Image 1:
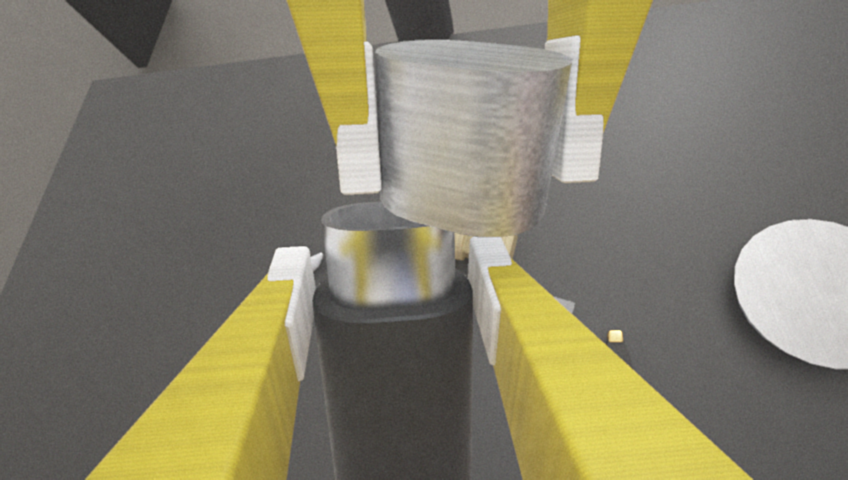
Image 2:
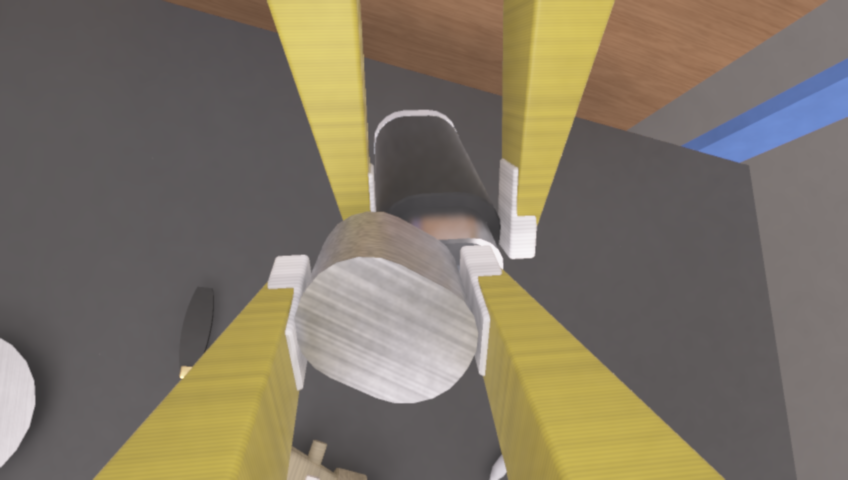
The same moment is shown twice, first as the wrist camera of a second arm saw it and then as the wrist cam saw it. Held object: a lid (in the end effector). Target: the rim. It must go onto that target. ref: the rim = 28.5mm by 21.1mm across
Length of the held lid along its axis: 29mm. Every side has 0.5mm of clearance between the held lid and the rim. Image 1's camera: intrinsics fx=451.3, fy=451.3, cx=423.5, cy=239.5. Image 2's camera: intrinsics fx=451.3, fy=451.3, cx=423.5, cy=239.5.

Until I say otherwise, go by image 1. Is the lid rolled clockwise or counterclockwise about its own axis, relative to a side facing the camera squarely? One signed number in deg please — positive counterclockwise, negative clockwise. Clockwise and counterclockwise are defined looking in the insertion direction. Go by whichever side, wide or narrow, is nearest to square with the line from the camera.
-21
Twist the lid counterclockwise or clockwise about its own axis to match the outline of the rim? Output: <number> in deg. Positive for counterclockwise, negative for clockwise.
+32
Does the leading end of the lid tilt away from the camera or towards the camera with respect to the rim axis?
Away
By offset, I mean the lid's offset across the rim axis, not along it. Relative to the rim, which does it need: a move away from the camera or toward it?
away
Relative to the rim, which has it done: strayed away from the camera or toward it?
toward
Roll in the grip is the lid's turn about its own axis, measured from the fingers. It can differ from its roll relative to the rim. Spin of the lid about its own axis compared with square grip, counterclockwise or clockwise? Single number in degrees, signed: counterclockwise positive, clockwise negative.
-32
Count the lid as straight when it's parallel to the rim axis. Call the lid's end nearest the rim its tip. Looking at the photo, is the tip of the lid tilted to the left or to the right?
To the left.
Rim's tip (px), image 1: (388, 213)
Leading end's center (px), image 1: (461, 199)
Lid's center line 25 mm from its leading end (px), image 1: (470, 74)
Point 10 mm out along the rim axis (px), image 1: (385, 168)
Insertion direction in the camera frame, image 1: [0.03, 0.94, 0.35]
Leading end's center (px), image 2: (389, 272)
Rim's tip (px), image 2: (448, 274)
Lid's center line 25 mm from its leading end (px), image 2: (388, 325)
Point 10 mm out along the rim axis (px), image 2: (454, 298)
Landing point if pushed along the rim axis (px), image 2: (388, 264)
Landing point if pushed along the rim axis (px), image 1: (461, 215)
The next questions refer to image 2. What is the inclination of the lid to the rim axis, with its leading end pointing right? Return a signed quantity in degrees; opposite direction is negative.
+1
